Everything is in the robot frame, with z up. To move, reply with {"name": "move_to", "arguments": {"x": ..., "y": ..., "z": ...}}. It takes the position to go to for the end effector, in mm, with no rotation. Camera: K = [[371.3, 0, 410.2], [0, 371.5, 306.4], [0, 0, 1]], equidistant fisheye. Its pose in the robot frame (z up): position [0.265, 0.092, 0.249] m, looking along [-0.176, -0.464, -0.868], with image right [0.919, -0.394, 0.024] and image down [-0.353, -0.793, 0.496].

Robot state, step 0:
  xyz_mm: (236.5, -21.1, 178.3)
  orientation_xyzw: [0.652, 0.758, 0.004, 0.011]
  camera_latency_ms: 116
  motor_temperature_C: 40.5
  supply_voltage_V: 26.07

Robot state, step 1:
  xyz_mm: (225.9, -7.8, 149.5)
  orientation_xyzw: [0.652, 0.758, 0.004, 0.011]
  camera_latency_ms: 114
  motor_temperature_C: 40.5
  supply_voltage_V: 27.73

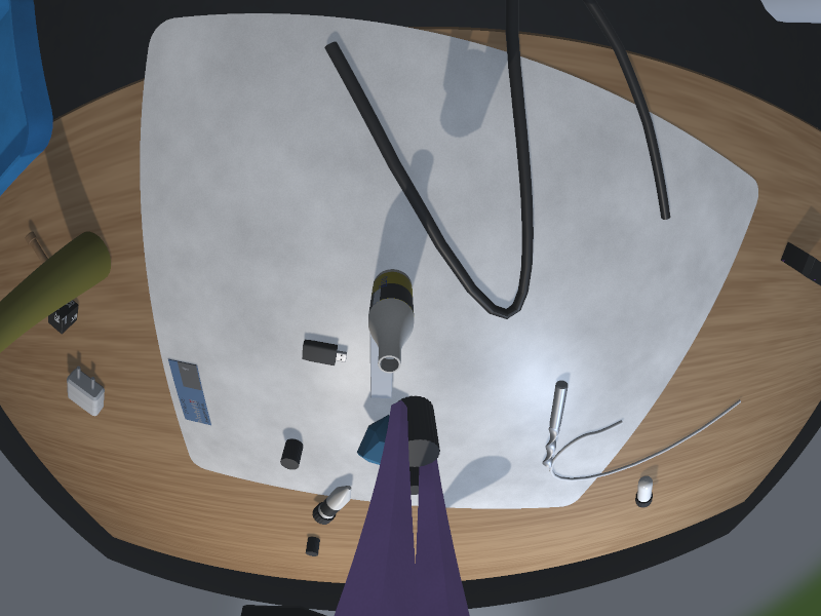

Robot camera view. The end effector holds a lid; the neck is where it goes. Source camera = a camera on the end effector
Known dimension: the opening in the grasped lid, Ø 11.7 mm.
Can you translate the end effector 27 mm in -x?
{"name": "move_to", "arguments": {"x": 198.9, "y": -7.8, "z": 149.5}}
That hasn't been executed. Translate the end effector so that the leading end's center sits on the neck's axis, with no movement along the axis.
{"name": "move_to", "arguments": {"x": 218.9, "y": 0.8, "z": 149.5}}
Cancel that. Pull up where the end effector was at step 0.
(236.5, -21.1, 178.3)
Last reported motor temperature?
40.5 C
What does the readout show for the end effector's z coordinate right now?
149.5
